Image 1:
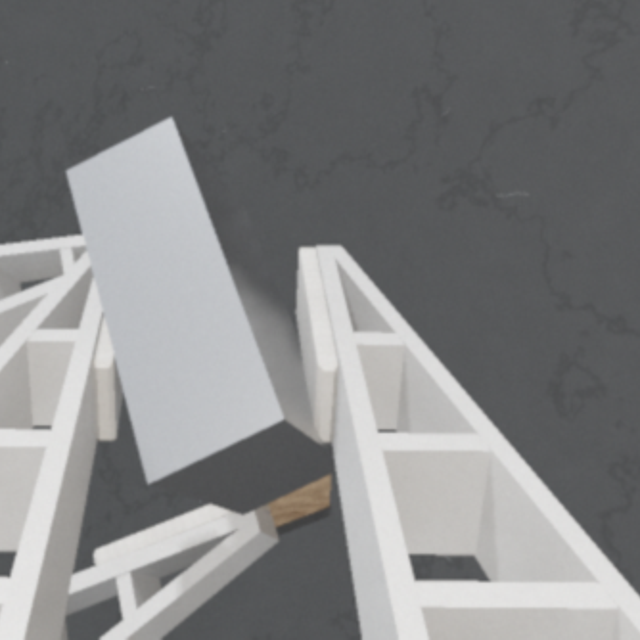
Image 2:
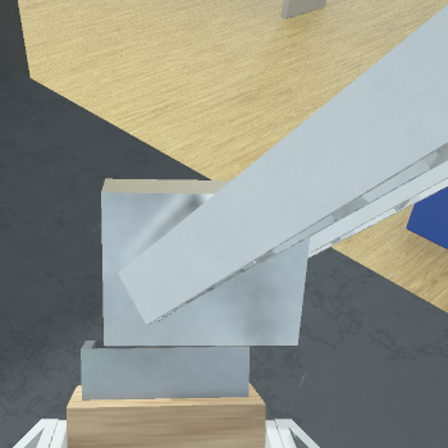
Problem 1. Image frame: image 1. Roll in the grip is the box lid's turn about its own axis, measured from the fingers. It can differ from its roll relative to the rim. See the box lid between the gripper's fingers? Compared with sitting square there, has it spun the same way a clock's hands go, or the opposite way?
It has spun the opposite way to a clock's hands, by 20°.
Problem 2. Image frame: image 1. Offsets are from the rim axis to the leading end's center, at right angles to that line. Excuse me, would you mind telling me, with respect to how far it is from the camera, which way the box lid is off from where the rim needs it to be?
Too near the camera
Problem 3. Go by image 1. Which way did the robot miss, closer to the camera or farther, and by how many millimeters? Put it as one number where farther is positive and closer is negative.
-6 mm
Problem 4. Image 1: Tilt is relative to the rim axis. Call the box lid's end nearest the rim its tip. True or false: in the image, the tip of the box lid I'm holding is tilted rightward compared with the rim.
True
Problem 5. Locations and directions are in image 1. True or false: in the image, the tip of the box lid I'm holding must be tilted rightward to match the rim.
False
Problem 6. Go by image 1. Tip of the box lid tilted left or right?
Right
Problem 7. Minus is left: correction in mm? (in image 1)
-1 mm
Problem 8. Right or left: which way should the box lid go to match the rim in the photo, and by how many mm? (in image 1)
Left, 1 mm
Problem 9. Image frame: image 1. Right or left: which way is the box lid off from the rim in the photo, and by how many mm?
Right, 1 mm
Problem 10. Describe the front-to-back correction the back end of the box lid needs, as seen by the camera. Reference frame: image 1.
Leaning away from the camera
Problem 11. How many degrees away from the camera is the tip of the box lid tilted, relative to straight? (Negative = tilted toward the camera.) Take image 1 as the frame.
4°
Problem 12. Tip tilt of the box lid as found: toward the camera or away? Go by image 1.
As found, the tip is tilted 4° away from the camera.
